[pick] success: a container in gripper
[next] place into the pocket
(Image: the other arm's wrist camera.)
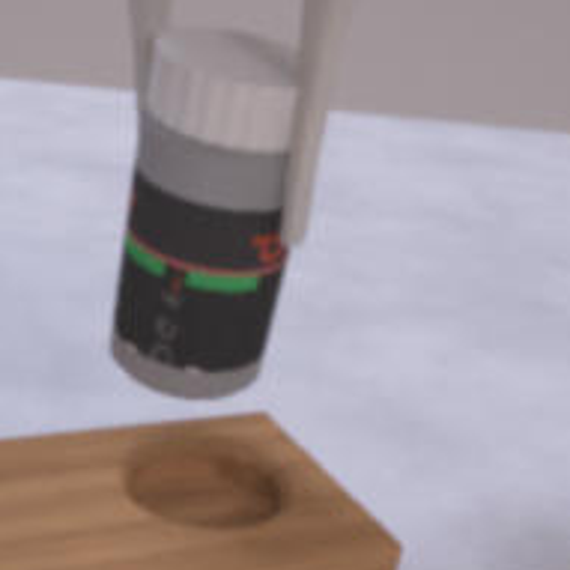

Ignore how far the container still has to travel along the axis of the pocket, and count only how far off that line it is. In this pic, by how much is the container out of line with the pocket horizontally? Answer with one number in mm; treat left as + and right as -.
+8.5 mm
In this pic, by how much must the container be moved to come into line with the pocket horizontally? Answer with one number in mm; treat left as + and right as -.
-8.5 mm
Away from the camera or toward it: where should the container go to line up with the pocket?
Toward it
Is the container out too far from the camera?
Yes
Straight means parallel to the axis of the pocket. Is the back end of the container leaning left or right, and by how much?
Right, 4°
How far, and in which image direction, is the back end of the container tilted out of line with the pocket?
4° to the right
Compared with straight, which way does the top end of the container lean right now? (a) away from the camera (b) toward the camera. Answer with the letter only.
b
